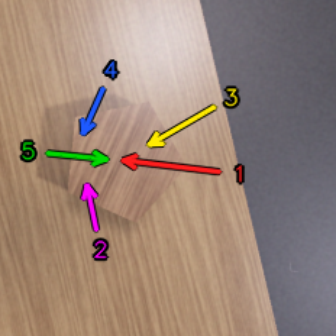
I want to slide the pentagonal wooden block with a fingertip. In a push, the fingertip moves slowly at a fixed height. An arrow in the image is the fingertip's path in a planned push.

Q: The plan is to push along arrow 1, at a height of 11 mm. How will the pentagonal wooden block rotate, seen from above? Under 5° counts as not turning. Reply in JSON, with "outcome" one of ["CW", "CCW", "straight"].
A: {"outcome": "straight"}
